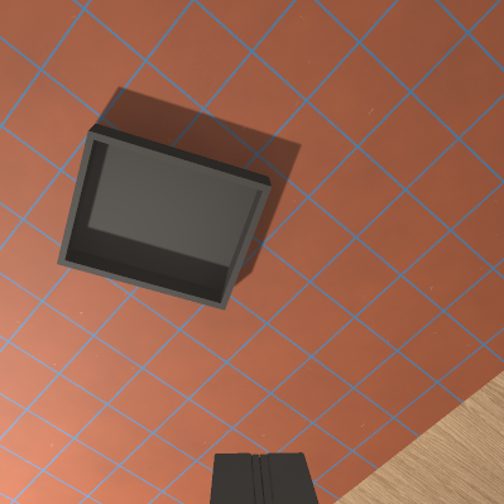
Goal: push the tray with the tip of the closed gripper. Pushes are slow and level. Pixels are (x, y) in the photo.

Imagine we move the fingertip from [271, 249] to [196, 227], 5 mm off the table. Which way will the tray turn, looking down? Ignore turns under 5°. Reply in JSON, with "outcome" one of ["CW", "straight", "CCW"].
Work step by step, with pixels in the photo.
In the photo, it goes mostly left.
The center of mass is at [163, 218].
The push's line passes through the center of mass.
Pushing left, through the center of mass, slides it with almost no turn.
Answer: {"outcome": "straight"}
